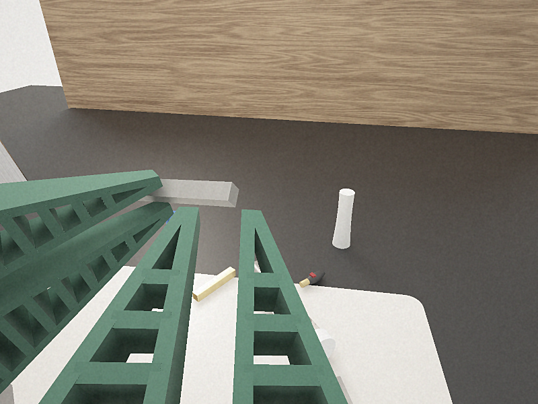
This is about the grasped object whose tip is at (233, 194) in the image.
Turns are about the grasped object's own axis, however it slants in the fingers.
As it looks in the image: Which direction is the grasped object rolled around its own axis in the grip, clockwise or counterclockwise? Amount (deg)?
Counterclockwise, 31.7°
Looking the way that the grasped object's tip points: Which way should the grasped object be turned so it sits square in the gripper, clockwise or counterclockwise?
Counterclockwise
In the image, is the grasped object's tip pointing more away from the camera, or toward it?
Toward
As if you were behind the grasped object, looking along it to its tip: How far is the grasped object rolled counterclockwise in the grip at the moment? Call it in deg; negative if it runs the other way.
-31.7
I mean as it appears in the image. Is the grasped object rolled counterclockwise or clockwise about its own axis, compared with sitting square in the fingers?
Counterclockwise
